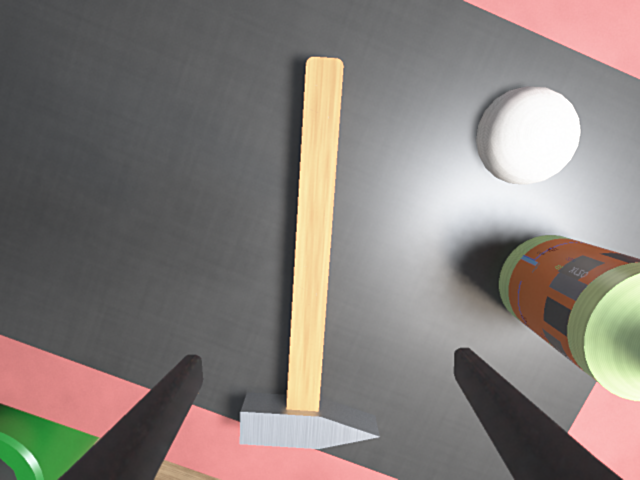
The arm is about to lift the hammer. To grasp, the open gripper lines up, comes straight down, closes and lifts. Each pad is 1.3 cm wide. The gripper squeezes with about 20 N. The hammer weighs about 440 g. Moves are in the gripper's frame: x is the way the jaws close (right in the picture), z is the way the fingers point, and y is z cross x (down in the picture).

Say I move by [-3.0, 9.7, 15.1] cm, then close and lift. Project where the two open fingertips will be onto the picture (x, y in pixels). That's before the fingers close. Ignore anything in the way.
[229, 392] and [345, 390]

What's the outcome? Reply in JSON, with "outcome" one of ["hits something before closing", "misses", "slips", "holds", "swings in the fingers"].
{"outcome": "holds"}

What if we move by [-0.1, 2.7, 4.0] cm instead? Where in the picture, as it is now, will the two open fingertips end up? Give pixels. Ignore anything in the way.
[229, 382] and [421, 377]

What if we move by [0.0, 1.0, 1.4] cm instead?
[215, 376] and [441, 370]

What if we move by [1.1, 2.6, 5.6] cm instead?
[262, 362] and [439, 358]

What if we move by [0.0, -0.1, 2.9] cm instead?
[222, 332] and [431, 327]
